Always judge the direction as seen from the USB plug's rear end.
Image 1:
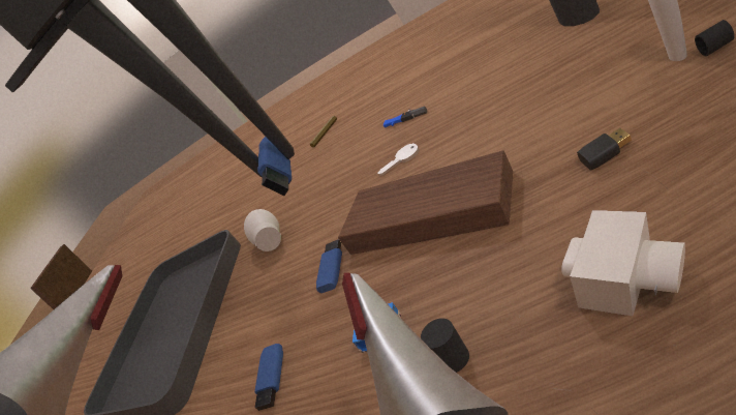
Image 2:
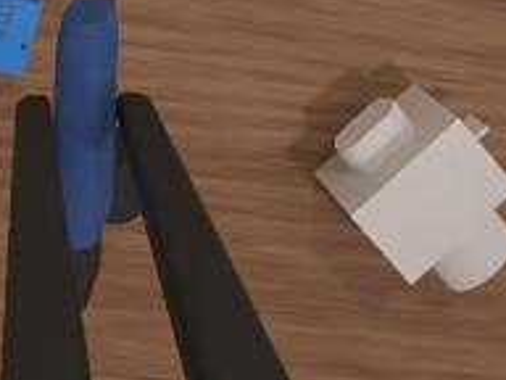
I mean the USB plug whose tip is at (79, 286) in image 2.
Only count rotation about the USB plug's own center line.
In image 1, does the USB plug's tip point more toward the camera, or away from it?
toward

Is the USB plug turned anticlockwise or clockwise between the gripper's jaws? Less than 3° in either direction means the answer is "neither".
clockwise

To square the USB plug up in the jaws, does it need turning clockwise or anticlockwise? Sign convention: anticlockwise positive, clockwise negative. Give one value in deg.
21

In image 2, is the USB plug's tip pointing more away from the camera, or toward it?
away
